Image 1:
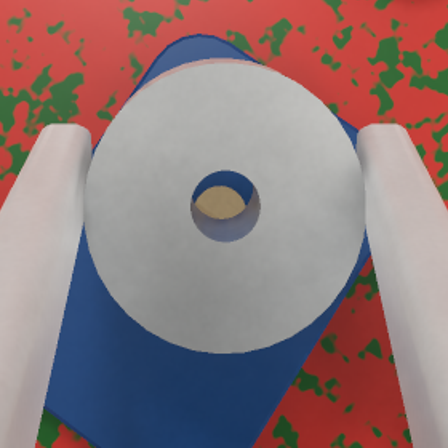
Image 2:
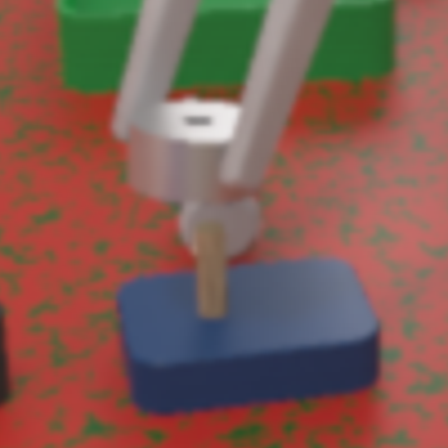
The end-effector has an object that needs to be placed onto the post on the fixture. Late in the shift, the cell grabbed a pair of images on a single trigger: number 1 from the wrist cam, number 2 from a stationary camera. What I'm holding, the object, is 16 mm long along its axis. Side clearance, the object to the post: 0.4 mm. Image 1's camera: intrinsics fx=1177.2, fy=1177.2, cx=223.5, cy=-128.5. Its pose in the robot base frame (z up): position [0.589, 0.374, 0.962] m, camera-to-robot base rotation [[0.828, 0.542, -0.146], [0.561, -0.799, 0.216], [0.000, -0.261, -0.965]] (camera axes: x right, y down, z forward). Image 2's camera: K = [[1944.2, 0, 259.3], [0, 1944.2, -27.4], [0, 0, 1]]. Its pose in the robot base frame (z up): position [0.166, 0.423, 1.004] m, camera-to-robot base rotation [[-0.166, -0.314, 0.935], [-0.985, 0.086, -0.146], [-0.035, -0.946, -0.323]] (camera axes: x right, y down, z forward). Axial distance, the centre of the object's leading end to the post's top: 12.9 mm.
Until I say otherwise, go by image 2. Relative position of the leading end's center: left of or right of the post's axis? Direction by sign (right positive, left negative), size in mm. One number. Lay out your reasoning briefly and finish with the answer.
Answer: Leading end at [195, 183], post at [209, 227]
Gap along the axis ≈ 12.9 mm
Pushed straight on, it lands at [198, 231]
Its miss has a component of 11.8 px left
Scale that way ≈ 4.12 px/mm
Offset = 11.8 / 4.12 = 2.9 mm
So: -2.9
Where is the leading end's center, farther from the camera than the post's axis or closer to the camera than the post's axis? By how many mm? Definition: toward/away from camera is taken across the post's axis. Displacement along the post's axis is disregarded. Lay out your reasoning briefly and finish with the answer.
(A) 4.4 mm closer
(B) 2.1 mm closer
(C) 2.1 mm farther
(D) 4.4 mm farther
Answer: Leading end at [195, 183], post at [209, 227]
Gap along the axis ≈ 12.9 mm
Pushed straight on, it lands at [198, 231]
Its miss has a component of 3.9 px closer to the camera
Scale that way ≈ 1.84 px/mm
Offset = 3.9 / 1.84 = 2.1 mm
So: B
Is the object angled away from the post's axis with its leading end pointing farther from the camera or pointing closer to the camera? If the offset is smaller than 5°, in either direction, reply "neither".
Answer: closer
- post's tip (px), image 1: [219, 213]
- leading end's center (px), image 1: [221, 186]
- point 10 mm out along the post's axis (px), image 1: [219, 214]
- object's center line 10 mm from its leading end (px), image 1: [224, 198]
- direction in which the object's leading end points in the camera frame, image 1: [-0.03, 0.12, 0.99]
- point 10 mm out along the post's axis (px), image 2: [207, 189]
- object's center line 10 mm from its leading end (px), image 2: [197, 143]
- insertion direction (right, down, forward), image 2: [0.03, 0.95, 0.32]
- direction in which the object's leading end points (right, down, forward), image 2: [-0.05, 0.98, 0.21]
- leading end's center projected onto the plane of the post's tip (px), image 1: [221, 186]
